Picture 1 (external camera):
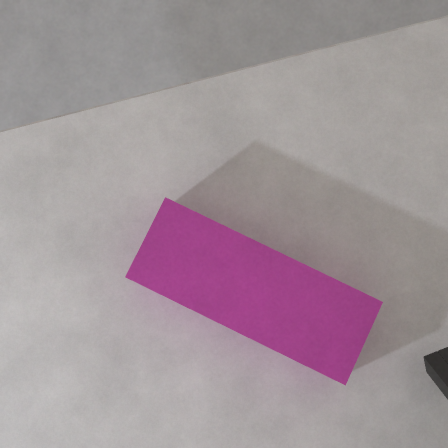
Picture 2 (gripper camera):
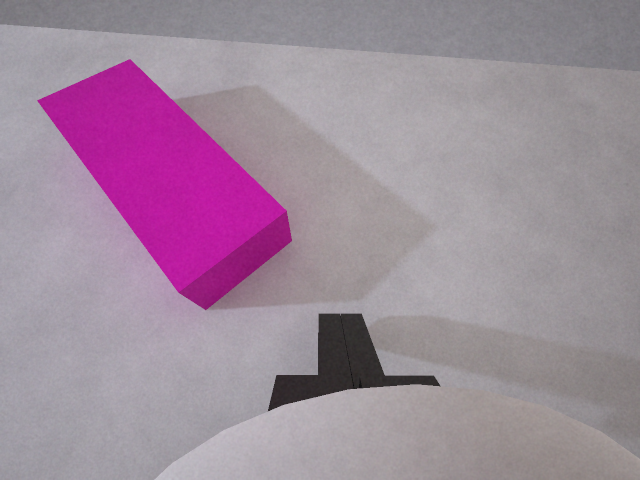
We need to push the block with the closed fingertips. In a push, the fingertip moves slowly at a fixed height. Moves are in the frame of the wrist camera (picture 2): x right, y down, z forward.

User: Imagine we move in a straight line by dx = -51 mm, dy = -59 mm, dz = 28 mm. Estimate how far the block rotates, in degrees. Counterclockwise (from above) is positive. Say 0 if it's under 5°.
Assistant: 7

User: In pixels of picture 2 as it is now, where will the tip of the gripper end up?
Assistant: (243, 204)

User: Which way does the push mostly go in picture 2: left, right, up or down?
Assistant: up

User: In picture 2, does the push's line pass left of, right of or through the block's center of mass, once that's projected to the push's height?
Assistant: Right of it
